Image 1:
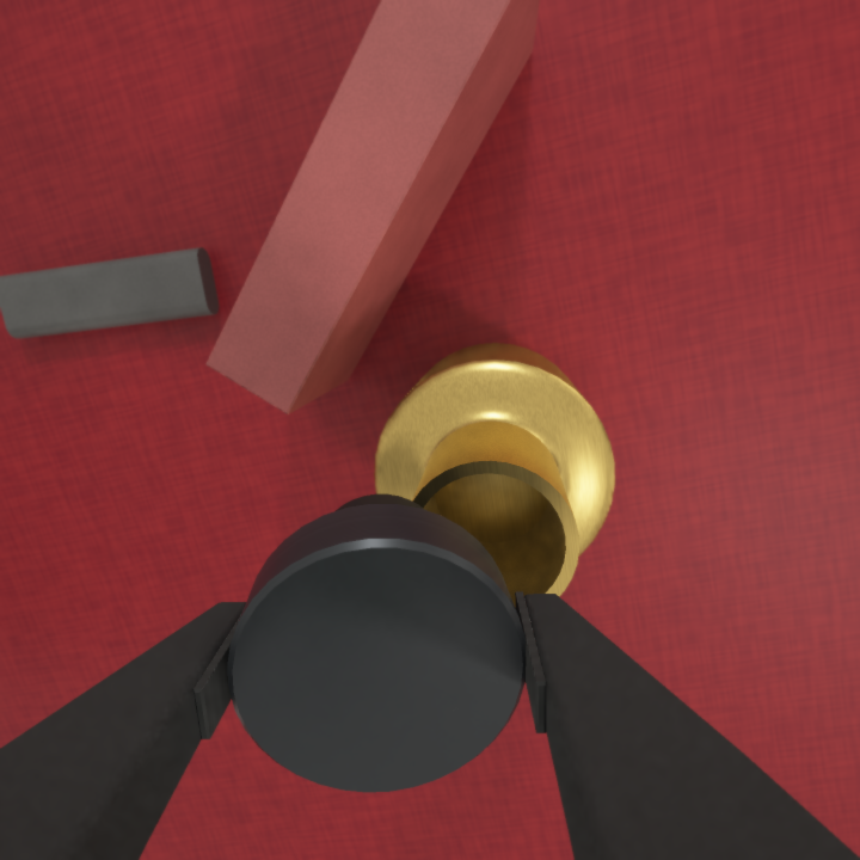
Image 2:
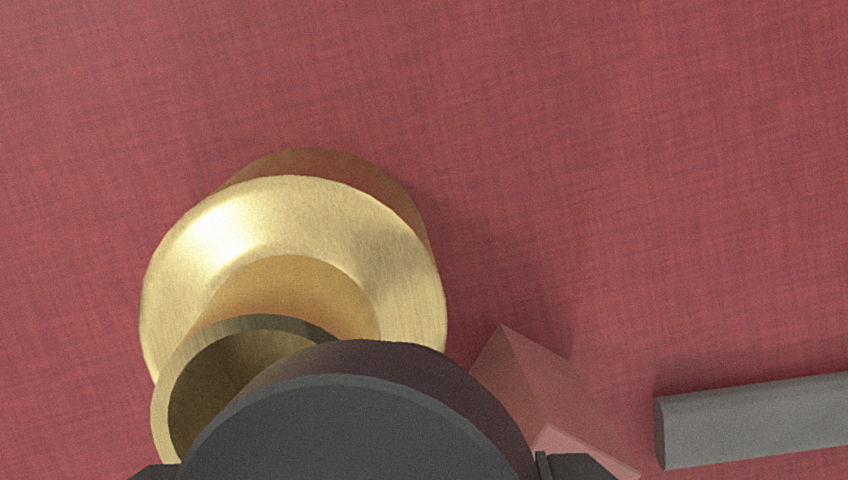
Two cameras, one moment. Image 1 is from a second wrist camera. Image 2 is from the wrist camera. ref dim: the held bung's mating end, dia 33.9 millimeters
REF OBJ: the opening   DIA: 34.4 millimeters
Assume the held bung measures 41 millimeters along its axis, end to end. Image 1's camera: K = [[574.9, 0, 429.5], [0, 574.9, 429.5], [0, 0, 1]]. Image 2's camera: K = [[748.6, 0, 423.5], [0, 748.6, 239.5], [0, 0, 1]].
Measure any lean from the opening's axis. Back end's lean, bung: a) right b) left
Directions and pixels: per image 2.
b

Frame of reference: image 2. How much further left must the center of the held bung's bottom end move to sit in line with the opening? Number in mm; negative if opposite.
23.8

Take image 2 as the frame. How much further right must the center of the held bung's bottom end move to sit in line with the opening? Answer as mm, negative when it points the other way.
-23.8

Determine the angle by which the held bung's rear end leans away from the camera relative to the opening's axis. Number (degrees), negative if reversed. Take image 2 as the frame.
-1

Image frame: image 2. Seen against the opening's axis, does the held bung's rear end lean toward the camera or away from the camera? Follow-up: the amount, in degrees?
toward, 1°

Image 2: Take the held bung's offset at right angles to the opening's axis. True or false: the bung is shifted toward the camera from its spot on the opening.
True

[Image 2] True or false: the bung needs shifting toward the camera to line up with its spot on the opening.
False
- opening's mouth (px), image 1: [488, 545]
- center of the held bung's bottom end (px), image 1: [380, 553]
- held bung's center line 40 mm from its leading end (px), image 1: [380, 674]
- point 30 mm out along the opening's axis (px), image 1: [485, 617]
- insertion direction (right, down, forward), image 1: [0.12, -0.23, 0.97]
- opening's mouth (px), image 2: [265, 420]
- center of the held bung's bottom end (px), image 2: [402, 421]
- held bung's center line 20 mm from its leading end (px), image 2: [380, 478]
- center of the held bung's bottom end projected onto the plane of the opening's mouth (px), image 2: [402, 410]
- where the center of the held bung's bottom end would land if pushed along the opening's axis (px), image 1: [384, 545]

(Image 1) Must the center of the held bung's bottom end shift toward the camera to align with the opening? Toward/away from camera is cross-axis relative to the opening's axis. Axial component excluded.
yes

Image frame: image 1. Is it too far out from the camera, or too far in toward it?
Too far out from the camera, 6.7 mm.
